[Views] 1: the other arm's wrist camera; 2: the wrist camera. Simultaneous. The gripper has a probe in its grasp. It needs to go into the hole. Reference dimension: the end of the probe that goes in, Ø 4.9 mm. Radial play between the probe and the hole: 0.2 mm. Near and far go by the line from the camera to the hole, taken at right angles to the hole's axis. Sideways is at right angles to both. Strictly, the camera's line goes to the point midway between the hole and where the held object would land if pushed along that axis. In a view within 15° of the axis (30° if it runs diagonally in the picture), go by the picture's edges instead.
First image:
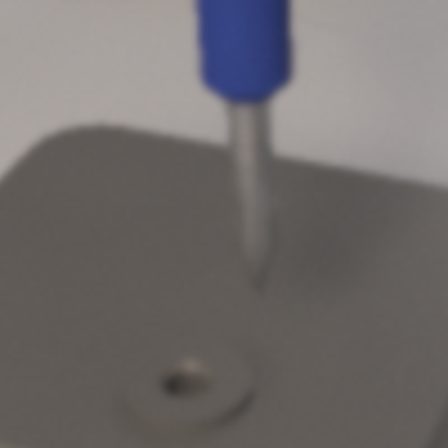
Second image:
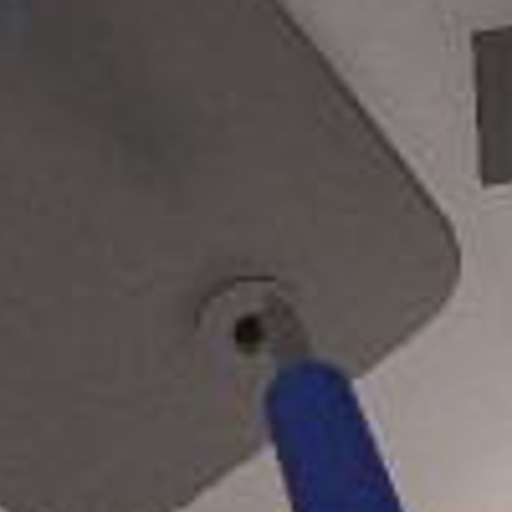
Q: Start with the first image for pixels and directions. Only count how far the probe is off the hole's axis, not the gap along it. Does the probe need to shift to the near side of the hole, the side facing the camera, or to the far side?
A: near
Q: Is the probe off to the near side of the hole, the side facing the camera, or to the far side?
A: far
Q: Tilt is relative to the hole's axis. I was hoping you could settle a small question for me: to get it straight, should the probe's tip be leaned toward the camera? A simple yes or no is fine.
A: No
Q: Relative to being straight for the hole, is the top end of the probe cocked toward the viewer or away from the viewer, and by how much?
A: Away from the viewer, 3°
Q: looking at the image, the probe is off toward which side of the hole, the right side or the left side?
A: the right side
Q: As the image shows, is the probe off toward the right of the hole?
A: Yes
